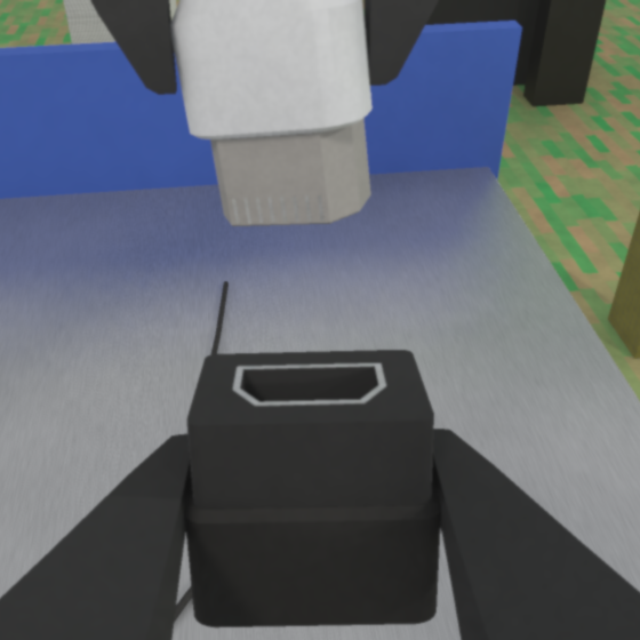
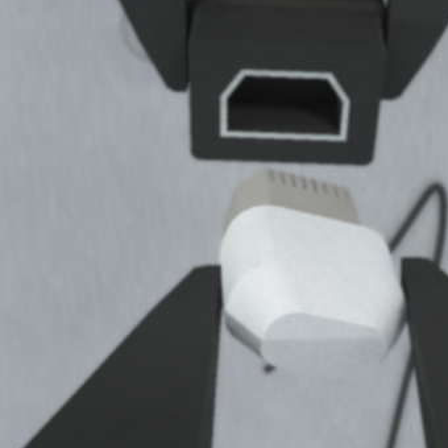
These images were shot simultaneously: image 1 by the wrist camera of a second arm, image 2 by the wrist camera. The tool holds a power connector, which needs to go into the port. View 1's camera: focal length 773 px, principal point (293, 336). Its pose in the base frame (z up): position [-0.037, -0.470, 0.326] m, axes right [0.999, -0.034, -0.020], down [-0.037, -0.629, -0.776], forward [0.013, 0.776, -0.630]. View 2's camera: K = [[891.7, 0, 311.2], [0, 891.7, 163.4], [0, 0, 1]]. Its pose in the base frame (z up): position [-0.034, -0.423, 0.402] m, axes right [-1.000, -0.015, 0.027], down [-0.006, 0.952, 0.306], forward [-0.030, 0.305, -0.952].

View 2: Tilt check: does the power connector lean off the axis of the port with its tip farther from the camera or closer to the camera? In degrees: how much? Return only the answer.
Farther, 5°
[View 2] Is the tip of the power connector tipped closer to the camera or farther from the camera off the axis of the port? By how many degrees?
Farther, 5°
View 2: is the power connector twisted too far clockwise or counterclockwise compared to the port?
clockwise
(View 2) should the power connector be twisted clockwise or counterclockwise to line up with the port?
counterclockwise
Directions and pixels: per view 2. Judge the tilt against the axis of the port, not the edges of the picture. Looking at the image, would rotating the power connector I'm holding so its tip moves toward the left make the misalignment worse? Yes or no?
Yes
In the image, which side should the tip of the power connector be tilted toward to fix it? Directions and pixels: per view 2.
Right
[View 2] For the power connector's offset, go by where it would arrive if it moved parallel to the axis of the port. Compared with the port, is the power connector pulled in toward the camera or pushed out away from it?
Pushed out
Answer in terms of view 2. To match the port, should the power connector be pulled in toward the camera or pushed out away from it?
Pulled in
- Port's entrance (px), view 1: (309, 383)
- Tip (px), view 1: (292, 211)
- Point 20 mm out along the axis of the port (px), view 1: (306, 253)
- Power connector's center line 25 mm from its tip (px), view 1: (265, 22)
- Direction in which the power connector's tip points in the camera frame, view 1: [0.13, 0.89, 0.44]
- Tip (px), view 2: (294, 207)
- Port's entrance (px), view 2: (285, 105)
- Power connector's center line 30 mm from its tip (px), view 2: (321, 335)
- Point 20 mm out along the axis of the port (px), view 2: (284, 172)
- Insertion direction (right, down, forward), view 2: [-0.02, -0.58, 0.81]
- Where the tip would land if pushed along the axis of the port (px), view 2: (294, 119)
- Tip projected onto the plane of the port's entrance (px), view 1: (297, 376)
